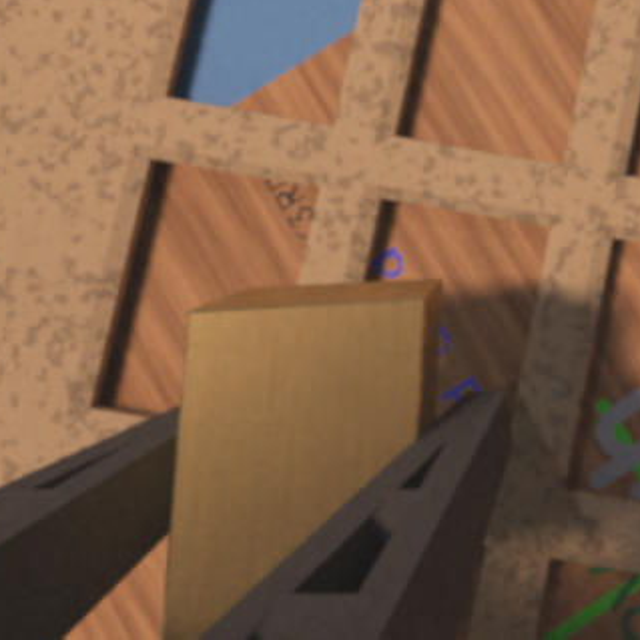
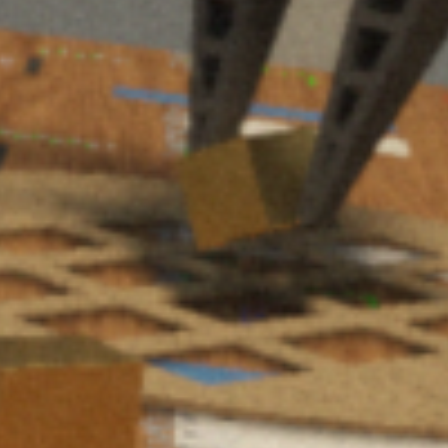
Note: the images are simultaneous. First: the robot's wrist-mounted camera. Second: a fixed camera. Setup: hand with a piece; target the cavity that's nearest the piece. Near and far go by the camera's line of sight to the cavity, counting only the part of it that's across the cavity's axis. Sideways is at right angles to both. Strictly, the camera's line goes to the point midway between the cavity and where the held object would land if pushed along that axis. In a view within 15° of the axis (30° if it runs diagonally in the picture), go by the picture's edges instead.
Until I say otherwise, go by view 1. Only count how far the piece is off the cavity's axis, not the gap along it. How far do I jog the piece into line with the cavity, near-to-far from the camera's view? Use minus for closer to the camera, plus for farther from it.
-3.1 mm
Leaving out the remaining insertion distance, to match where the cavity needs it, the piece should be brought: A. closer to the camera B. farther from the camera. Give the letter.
A
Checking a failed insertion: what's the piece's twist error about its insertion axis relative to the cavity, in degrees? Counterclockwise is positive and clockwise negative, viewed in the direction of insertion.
10°
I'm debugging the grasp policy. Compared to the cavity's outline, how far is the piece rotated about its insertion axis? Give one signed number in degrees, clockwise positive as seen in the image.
-10°
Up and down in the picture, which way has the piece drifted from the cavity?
Down
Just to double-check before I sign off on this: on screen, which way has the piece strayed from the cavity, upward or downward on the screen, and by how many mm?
Downward, 4.3 mm
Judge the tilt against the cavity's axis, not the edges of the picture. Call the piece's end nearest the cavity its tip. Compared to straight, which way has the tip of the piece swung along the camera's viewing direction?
Away from the camera
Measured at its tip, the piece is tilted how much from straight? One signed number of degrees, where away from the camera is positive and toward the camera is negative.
+25°
